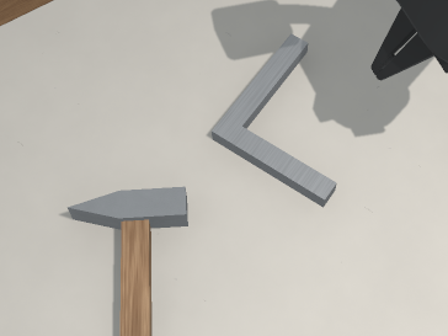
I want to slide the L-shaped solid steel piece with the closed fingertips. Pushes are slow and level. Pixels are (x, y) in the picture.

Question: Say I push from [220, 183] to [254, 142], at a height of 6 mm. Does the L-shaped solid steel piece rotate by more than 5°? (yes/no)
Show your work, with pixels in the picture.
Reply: In the picture, it goes mostly up.
The center of mass is at [269, 121].
The push's line passes through the center of mass.
Pushing up, through the center of mass, slides it with almost no turn.
Answer: no
